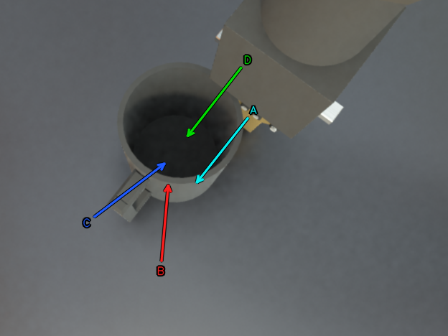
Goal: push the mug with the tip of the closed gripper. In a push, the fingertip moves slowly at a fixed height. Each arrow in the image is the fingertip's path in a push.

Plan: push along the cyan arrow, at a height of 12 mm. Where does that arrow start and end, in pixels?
From [247, 118] to [197, 182]

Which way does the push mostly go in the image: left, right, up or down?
down

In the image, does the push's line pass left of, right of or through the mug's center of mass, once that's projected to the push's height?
Right of it

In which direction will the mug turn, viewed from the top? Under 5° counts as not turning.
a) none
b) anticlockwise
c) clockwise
c
